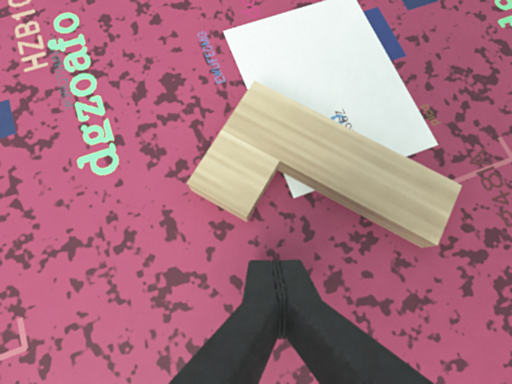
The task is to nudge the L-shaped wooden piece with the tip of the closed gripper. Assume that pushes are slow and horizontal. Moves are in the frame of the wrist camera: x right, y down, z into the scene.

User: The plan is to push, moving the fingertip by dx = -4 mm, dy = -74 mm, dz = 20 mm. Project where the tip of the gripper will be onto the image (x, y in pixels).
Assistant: [263, 106]

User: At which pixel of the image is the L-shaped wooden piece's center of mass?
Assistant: [314, 164]

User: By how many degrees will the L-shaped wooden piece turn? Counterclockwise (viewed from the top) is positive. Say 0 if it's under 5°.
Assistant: -50
